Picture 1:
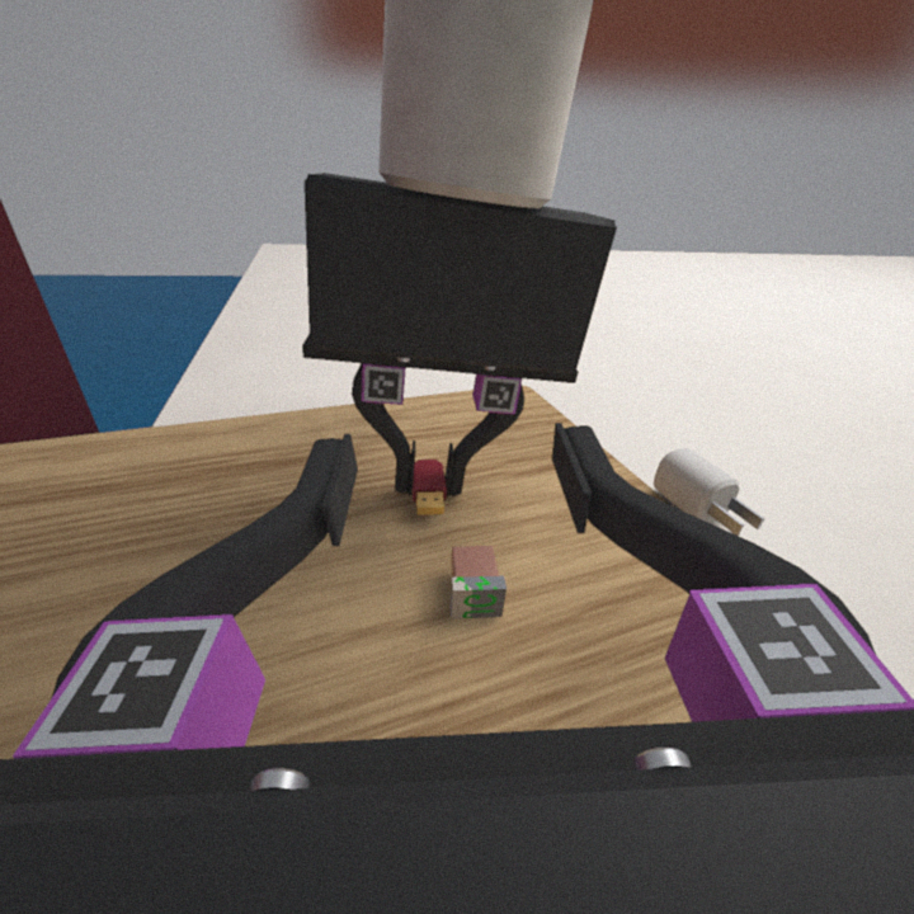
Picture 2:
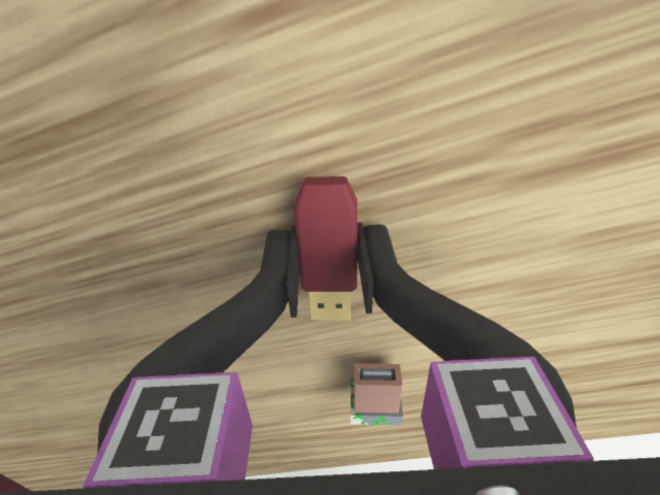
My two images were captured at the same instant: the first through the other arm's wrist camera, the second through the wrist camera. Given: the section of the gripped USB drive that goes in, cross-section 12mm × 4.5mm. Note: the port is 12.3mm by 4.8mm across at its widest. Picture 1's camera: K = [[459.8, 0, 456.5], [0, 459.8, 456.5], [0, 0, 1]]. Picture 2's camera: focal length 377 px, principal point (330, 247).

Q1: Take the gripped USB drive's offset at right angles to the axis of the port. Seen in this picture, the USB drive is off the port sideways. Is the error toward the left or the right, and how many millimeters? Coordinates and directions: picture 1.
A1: Toward the left, 15 mm

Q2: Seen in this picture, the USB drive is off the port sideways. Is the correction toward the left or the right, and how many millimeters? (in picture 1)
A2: Toward the right, 15 mm

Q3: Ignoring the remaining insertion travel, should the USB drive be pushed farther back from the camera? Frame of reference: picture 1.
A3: Yes.

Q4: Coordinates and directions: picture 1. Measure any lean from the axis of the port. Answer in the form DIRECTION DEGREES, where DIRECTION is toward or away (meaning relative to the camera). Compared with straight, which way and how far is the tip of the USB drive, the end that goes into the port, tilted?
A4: toward 5.3
